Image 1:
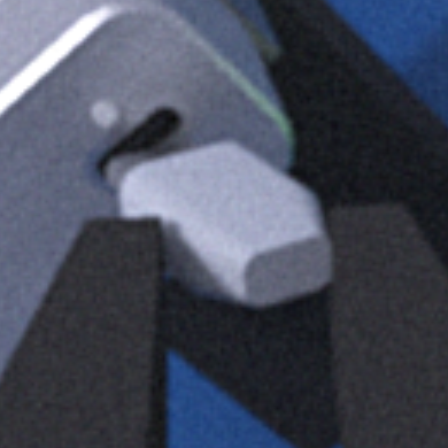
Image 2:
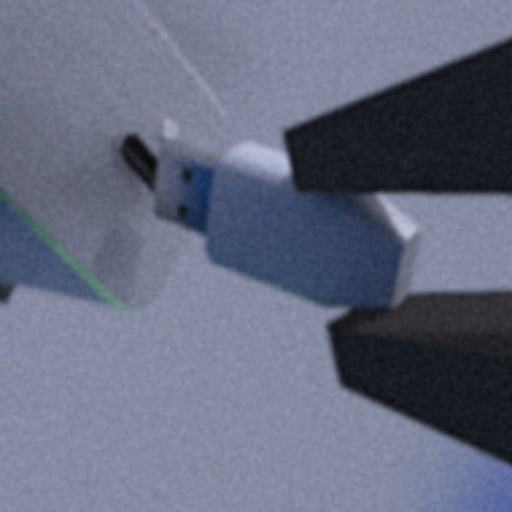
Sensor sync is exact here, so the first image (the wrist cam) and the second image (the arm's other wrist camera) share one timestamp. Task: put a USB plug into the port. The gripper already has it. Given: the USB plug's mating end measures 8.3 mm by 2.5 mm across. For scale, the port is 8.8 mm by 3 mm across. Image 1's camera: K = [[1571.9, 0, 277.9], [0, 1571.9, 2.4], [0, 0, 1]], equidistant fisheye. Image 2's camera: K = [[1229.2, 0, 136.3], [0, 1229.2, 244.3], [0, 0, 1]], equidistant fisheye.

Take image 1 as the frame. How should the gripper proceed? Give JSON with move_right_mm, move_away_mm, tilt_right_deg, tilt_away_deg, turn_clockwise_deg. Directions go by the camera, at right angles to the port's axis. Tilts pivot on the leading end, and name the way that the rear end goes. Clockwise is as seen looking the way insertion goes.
{"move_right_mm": -0.6, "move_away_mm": -0.7, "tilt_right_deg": -17, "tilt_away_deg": 7, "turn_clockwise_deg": -38}
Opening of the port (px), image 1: [139, 143]
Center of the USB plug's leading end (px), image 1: [151, 162]
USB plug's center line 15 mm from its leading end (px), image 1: [227, 222]
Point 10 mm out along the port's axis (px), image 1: [155, 204]
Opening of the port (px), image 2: [147, 166]
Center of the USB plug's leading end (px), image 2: [161, 177]
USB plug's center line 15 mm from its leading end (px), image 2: [304, 230]
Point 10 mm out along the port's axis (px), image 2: [228, 176]
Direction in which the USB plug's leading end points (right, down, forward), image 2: [-0.83, -0.33, 0.46]
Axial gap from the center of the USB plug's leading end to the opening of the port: 2.3 mm
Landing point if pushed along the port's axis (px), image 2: [143, 175]
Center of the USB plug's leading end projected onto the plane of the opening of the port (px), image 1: [147, 149]
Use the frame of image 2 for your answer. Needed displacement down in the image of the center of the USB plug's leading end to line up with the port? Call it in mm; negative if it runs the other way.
-0.8
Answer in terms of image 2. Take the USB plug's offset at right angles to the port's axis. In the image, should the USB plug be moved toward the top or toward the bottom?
Top
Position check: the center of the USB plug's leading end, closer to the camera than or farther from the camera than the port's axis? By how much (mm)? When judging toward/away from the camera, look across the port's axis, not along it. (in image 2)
0.4 mm closer
